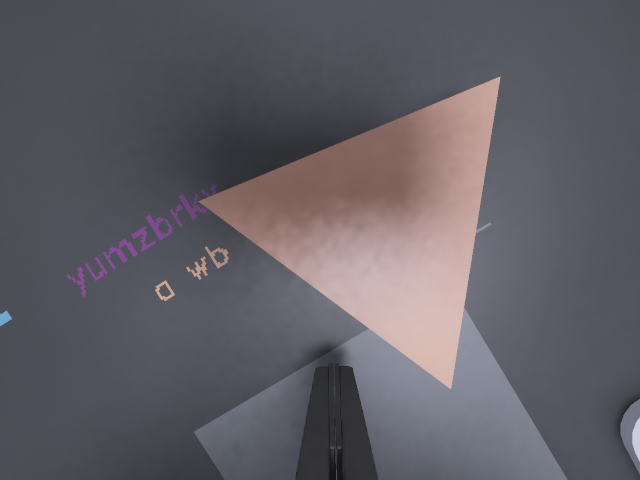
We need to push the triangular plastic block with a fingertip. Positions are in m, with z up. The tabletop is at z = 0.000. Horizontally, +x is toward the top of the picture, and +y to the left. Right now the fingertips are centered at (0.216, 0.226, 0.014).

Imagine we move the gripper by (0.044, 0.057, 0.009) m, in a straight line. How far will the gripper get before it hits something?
All the way
